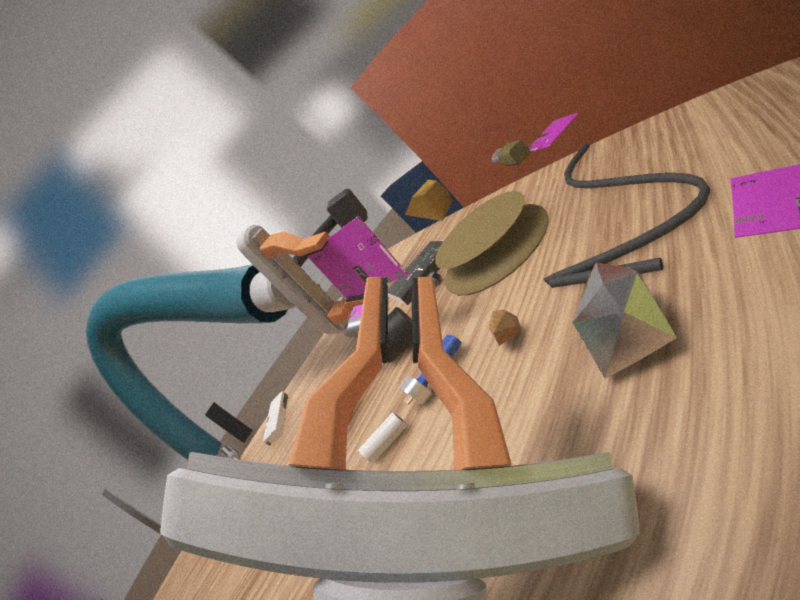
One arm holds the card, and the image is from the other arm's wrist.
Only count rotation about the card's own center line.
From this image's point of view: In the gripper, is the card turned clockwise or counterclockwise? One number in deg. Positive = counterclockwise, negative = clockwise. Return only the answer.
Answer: -7
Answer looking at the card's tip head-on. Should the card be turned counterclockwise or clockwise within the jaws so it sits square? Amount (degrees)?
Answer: counterclockwise, 7°
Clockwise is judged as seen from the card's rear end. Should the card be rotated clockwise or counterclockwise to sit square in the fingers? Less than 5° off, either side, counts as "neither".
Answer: clockwise
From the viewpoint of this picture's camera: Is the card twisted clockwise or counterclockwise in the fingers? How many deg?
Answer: clockwise, 7°
